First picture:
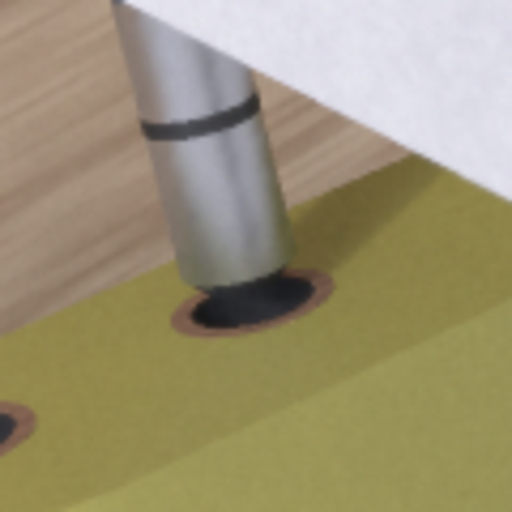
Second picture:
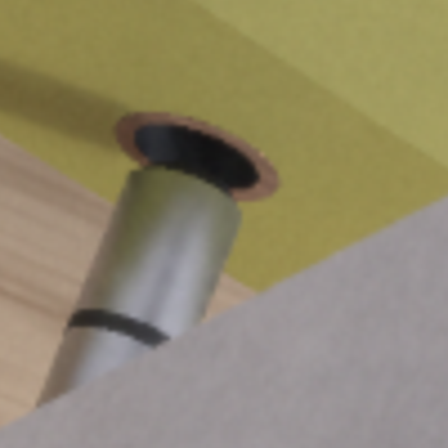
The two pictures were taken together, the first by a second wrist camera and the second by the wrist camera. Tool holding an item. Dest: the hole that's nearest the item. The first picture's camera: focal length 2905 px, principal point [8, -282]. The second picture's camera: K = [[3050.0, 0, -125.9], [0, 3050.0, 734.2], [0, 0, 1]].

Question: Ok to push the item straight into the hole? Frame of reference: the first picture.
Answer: Yes. It's lined up and straight, so guide it straight in.
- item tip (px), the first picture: [242, 279]
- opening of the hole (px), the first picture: [252, 302]
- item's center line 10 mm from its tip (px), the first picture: [197, 101]
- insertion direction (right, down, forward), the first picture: [0.25, 0.96, 0.13]
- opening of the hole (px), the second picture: [196, 156]
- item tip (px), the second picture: [190, 183]
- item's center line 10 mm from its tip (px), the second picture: [122, 357]
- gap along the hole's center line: 1.4 mm
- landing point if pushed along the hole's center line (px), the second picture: [200, 158]
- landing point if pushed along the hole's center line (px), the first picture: [249, 304]
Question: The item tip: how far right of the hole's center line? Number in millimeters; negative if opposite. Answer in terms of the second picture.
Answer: 0.2
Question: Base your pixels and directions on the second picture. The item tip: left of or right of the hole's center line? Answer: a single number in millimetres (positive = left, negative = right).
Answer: -0.2
